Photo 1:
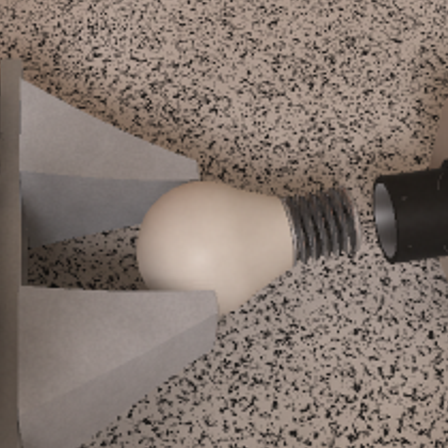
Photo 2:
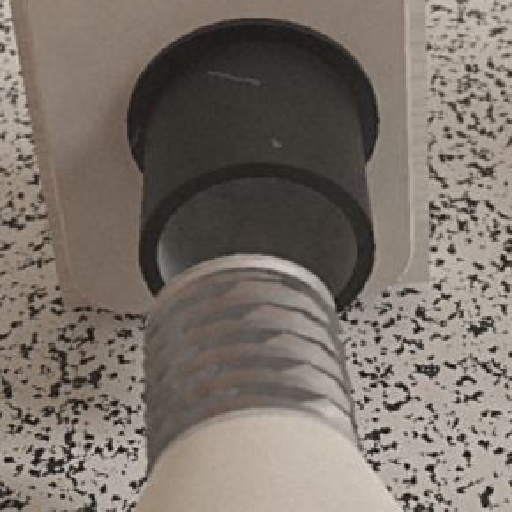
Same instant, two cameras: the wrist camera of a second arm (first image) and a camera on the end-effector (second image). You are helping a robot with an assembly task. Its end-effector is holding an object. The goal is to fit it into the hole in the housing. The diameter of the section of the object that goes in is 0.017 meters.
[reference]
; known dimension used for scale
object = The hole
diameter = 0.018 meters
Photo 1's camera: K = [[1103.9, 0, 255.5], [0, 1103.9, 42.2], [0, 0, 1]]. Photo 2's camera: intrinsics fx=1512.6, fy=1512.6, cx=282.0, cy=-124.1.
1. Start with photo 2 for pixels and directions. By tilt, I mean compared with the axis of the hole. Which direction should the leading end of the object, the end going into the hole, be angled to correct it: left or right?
right
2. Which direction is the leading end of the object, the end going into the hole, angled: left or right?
left
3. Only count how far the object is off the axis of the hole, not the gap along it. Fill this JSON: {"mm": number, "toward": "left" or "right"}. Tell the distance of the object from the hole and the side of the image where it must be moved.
{"mm": 2, "toward": "right"}
